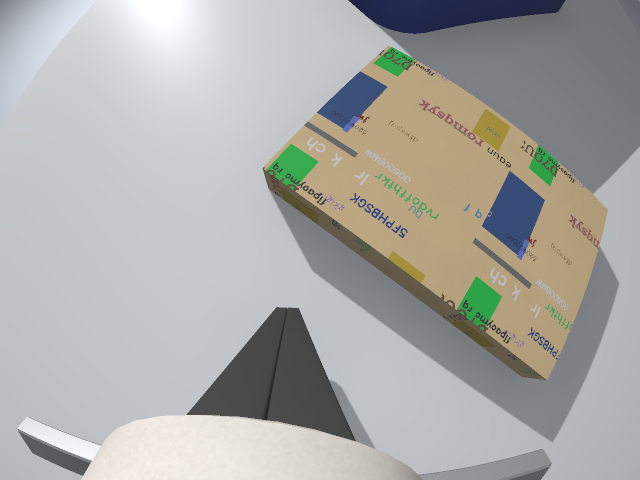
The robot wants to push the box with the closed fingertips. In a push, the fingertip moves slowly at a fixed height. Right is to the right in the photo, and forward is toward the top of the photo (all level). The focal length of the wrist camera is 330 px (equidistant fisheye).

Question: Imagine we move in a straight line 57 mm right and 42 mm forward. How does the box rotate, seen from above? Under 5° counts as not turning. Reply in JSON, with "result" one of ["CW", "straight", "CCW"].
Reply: {"result": "straight"}

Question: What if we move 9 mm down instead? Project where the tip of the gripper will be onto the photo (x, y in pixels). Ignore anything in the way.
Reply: [289, 325]
